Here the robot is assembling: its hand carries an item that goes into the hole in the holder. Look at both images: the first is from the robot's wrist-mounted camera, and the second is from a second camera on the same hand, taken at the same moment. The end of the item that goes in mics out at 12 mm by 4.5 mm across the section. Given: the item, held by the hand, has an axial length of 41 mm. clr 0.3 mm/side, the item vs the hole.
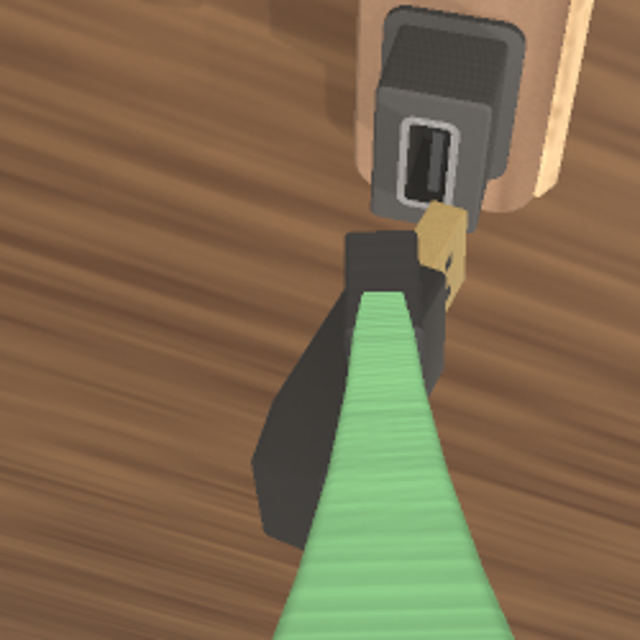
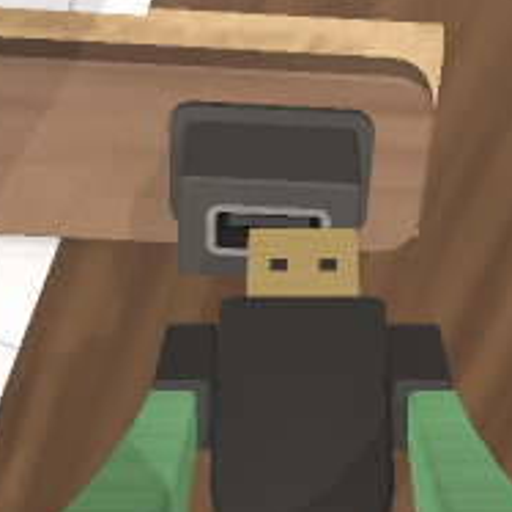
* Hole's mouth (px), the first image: [427, 165]
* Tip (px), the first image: [449, 240]
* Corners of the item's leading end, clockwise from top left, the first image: [432, 198], [468, 209], [464, 279], [431, 268]
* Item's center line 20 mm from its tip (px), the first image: [379, 359]
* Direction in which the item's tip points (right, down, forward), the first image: [0.41, -0.66, 0.63]
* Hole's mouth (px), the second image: [268, 232]
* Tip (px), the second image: [303, 240]
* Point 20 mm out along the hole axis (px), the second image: [263, 340]
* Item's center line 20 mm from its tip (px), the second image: [302, 384]
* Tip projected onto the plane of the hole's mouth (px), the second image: [303, 201]
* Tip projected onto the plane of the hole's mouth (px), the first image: [460, 195]

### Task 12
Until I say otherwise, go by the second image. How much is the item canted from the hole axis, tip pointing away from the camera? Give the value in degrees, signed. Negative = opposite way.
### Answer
-11

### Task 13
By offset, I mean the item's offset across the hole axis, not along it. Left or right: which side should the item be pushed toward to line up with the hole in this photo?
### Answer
left

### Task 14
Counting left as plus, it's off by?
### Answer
-4.1 mm

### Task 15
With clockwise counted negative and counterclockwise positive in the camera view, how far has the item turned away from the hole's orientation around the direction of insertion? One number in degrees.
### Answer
+3°

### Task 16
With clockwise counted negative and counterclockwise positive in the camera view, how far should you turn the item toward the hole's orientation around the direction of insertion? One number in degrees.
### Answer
-3°

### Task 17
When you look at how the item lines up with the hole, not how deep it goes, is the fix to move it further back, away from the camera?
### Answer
Yes

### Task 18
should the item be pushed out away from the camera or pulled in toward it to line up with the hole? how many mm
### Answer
pushed out away from the camera, 4.4 mm

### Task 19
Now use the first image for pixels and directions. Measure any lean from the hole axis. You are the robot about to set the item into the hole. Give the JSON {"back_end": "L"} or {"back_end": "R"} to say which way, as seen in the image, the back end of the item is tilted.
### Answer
{"back_end": "L"}

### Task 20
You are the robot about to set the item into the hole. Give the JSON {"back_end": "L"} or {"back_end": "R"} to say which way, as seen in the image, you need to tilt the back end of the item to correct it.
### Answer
{"back_end": "R"}
